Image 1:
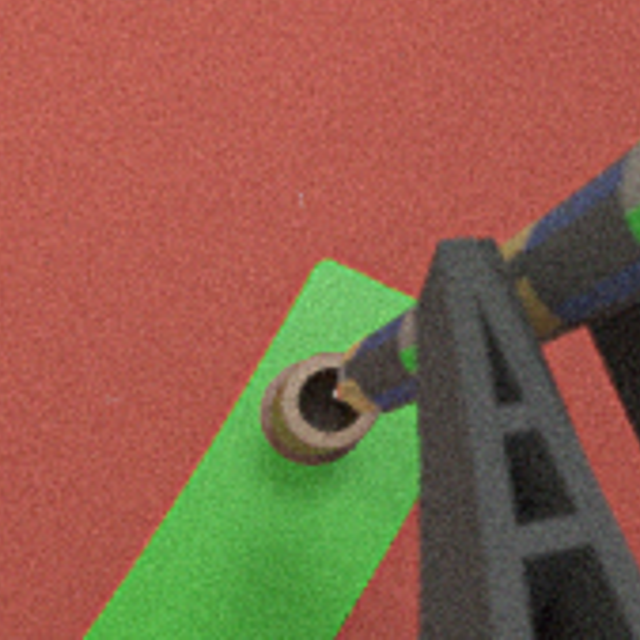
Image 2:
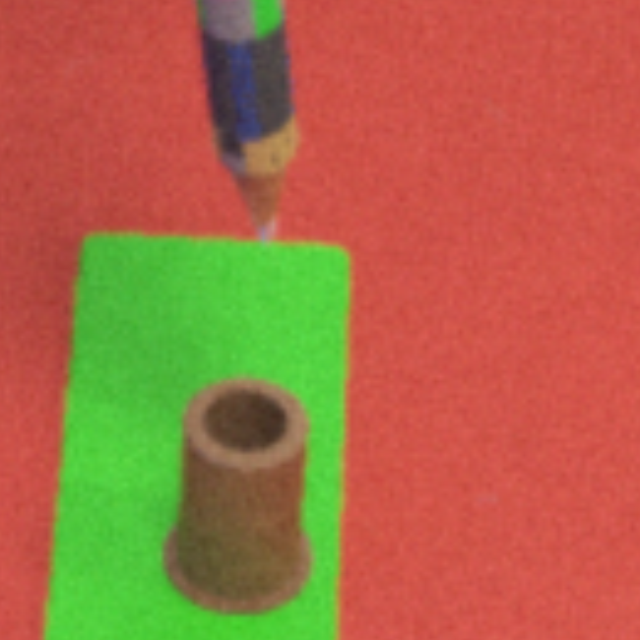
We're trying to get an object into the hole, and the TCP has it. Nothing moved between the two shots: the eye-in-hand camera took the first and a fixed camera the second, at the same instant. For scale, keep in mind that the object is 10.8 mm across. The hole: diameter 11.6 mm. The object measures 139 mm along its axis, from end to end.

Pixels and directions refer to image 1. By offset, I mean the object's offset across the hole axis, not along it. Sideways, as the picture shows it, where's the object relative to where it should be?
Too far left
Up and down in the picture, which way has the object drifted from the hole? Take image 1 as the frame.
Down
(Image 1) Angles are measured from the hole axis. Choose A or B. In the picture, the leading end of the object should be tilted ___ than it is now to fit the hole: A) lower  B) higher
B
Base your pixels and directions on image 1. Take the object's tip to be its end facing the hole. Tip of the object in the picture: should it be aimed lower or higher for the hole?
higher
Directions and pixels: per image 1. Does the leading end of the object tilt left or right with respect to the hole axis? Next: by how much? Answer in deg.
9 degrees left
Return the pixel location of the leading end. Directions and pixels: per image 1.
(338, 395)
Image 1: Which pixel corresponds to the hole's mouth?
(331, 399)
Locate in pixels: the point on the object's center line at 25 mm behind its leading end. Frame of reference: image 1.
(391, 368)
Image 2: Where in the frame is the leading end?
(266, 240)
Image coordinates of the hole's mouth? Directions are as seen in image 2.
(245, 420)
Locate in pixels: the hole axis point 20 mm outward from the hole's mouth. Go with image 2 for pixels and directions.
(252, 315)
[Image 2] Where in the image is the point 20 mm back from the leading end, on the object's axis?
(255, 138)
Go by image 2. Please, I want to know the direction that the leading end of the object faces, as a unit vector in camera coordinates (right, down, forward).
[0.10, 0.55, 0.83]
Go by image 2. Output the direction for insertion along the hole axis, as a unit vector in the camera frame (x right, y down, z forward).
[-0.02, 0.64, 0.77]
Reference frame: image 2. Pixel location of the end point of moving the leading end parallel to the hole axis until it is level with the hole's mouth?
(256, 406)
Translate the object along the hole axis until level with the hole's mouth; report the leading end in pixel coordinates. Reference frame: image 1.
(316, 410)
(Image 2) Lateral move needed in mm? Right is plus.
-1.3 mm
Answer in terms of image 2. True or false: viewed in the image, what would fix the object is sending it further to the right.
False
